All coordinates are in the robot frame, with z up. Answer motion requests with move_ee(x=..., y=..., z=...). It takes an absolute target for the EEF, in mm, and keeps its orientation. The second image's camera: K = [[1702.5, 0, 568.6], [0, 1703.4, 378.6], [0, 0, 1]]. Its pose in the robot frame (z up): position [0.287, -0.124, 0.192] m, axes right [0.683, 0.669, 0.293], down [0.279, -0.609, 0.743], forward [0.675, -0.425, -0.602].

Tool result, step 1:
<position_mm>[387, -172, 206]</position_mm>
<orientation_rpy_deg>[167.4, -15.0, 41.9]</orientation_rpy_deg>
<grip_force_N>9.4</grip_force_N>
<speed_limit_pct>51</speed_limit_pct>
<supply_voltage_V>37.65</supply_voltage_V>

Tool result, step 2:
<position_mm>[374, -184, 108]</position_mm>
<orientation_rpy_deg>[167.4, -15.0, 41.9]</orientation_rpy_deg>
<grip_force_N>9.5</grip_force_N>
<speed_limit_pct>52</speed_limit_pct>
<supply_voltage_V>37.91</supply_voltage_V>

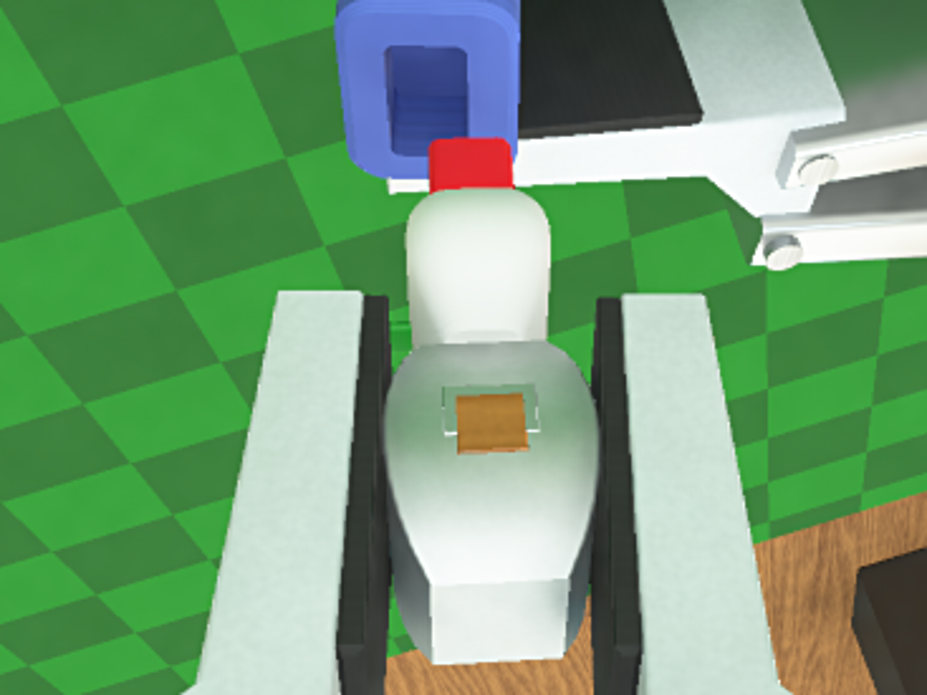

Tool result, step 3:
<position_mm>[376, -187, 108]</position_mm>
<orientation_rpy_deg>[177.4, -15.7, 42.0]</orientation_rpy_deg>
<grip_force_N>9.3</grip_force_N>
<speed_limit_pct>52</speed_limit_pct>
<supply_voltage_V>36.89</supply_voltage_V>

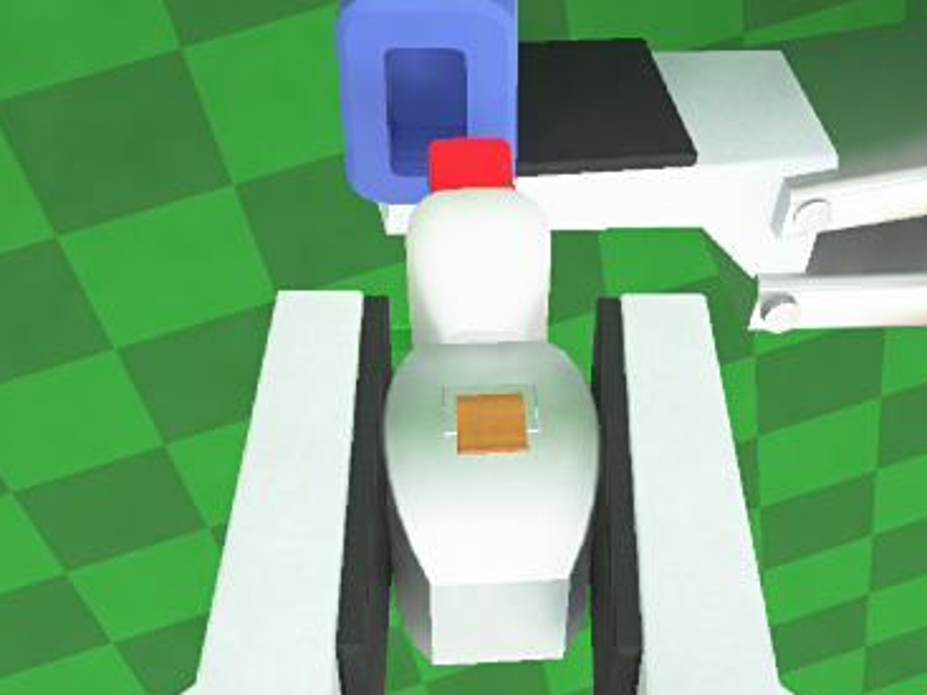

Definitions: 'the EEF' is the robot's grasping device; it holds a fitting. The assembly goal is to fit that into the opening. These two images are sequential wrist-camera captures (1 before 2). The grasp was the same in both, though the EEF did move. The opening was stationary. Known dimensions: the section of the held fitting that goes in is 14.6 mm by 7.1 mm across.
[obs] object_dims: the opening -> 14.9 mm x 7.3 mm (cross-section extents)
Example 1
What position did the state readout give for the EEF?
[376, -187, 108]
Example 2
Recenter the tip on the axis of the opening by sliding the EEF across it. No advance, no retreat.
move_ee(x=372, y=-188, z=107)
